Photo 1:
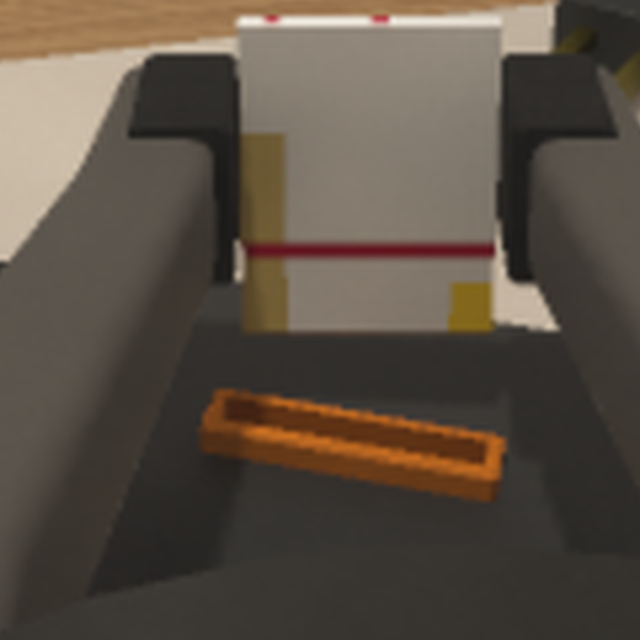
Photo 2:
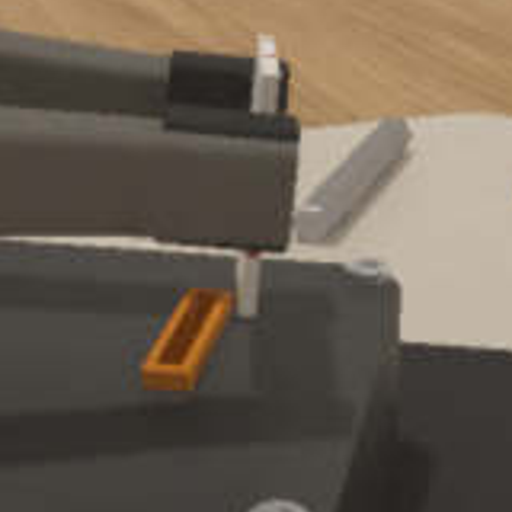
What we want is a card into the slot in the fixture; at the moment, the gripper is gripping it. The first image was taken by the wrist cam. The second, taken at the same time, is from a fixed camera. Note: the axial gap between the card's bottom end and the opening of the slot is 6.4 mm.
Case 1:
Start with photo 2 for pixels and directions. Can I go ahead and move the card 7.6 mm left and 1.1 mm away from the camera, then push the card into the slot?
Not yet. Tilt the card's back end 5° left and 3° toward the camera, pivoting on its bottom. Turn it 12° clockwise, as seen from its back end. Then make that move, and push it straight in.
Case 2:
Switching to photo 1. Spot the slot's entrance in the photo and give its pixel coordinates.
(353, 430)
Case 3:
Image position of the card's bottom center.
(367, 328)
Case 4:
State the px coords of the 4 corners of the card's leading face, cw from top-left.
(243, 322), (490, 322), (492, 333), (242, 333)
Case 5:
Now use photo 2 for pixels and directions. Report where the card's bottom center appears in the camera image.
(245, 286)
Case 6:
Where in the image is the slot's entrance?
(189, 326)
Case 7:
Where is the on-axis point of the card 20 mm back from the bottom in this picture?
(259, 143)
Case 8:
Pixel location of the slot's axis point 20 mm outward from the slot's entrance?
(187, 188)
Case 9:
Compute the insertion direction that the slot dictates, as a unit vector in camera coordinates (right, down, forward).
[-0.02, 0.93, 0.37]
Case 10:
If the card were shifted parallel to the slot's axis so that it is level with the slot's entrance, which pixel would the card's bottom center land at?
(245, 329)
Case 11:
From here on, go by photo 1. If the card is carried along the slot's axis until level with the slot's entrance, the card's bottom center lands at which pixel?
(362, 381)
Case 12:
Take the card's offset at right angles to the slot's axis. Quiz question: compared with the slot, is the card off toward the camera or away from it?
Away from it
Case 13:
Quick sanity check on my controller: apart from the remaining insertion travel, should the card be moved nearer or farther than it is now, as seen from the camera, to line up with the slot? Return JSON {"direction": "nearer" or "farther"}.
{"direction": "nearer"}
